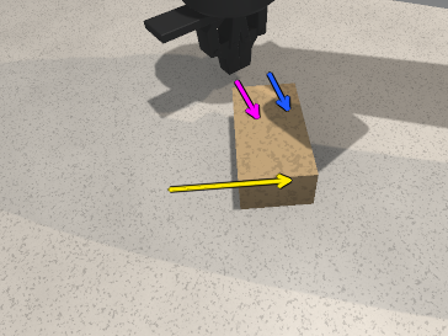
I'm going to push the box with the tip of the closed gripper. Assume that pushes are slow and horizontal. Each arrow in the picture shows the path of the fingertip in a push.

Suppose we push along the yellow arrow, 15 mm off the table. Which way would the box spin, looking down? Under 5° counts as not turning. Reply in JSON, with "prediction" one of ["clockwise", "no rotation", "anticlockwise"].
{"prediction": "anticlockwise"}
